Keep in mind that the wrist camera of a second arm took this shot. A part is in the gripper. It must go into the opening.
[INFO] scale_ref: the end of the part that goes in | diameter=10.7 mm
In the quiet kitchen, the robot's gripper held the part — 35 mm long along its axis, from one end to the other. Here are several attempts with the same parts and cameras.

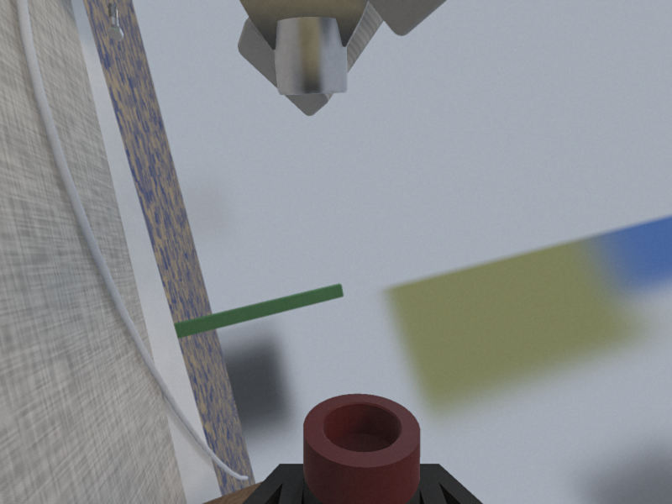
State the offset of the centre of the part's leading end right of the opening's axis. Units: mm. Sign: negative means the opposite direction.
-7
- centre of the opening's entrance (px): [361, 423]
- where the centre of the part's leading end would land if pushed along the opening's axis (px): [314, 415]

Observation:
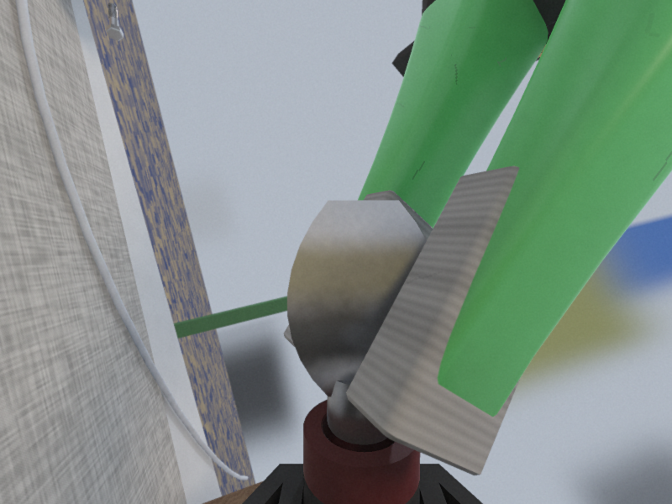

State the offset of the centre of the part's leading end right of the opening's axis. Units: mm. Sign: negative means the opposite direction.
0
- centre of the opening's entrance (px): [361, 423]
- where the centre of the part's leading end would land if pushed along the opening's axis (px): [361, 423]

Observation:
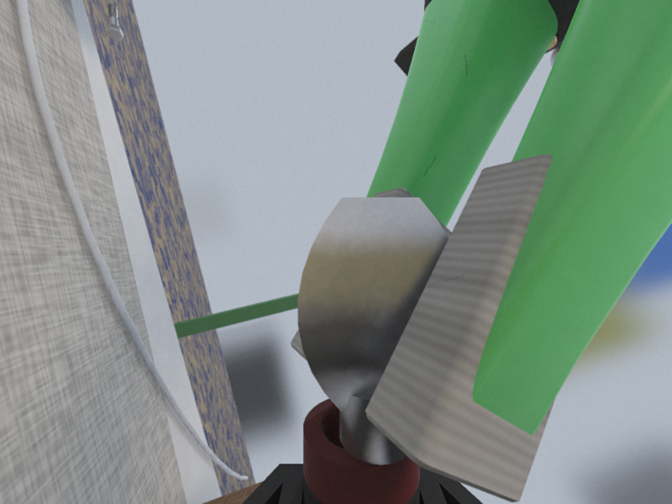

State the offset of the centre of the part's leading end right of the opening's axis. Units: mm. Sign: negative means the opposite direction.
+2
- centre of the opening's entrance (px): [361, 423]
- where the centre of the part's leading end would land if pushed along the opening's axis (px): [376, 439]

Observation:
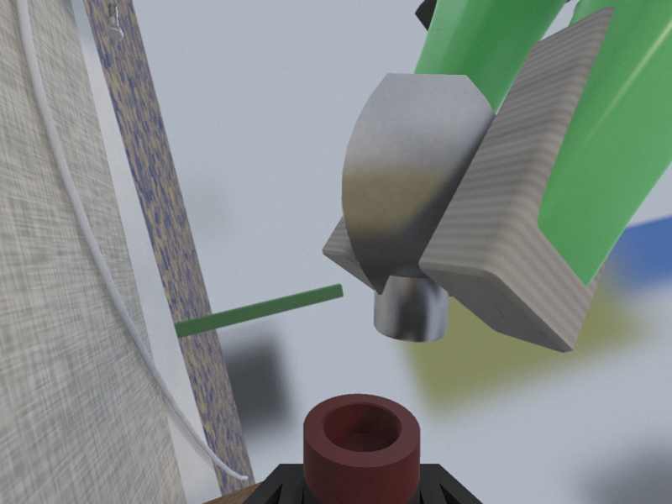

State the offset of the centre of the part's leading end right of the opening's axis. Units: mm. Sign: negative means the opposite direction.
+7
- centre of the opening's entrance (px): [361, 423]
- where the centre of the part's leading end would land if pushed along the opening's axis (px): [407, 431]

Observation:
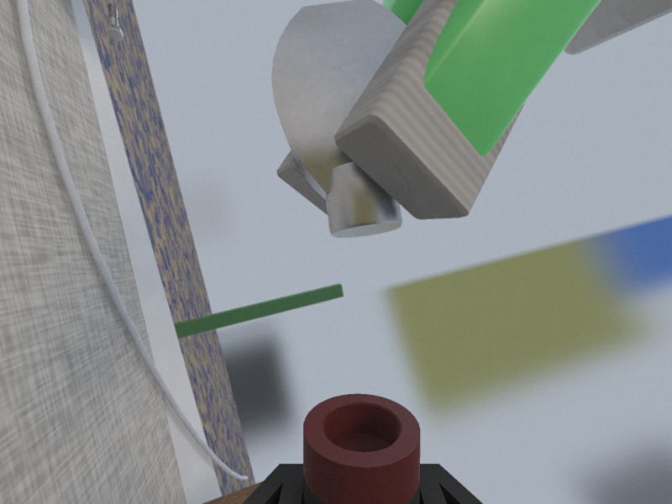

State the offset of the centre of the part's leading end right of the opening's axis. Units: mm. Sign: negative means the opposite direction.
+1
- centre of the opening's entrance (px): [361, 423]
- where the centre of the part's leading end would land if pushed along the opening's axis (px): [365, 429]

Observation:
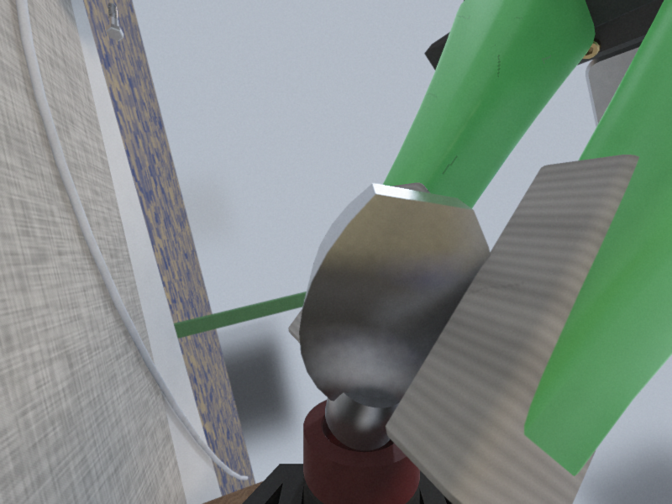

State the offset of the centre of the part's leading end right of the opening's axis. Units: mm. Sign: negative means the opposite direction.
0
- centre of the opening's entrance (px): [361, 423]
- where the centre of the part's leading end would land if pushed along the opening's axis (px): [359, 430]

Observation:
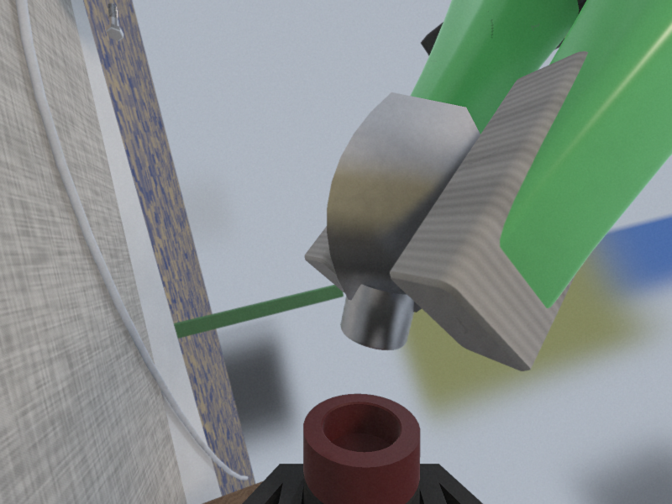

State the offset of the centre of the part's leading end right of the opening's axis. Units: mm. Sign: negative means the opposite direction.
+2
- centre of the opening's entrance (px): [361, 423]
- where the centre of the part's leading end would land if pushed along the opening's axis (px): [372, 419]

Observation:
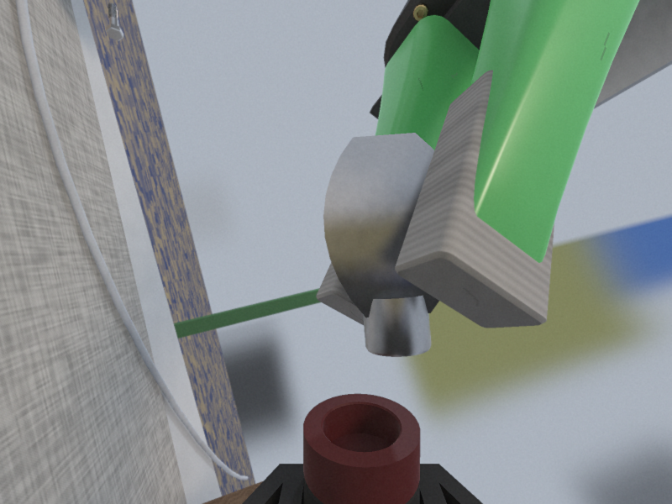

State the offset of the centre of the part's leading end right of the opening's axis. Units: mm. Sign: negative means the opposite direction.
+6
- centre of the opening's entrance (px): [361, 423]
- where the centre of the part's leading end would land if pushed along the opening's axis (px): [397, 413]
